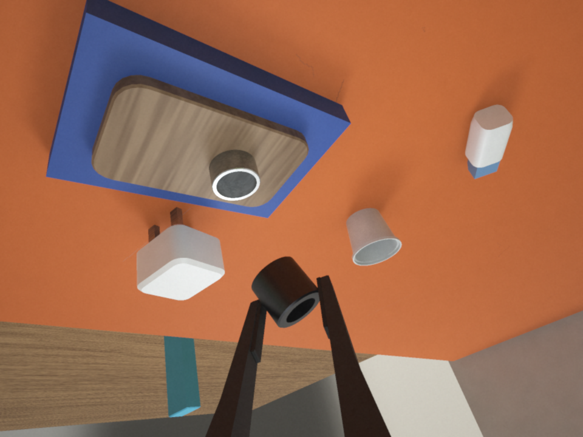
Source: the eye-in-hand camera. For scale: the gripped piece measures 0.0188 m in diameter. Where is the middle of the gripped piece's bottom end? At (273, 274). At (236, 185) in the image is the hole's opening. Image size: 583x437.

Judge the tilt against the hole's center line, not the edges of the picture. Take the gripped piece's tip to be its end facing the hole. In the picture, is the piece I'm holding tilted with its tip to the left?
Yes
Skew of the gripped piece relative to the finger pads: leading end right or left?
Left
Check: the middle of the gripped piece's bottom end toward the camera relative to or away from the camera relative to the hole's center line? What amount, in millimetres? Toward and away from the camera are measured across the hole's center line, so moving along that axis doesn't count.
Toward, 13 mm
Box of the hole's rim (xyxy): [216, 171, 256, 198]
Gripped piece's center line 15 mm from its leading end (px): (297, 306)
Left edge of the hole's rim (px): (216, 189)
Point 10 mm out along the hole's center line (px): (240, 201)
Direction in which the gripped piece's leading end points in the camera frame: [-0.58, -0.65, 0.50]
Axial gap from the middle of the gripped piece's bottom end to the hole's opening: 57 mm
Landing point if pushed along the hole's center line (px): (246, 163)
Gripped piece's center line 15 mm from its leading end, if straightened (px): (282, 313)
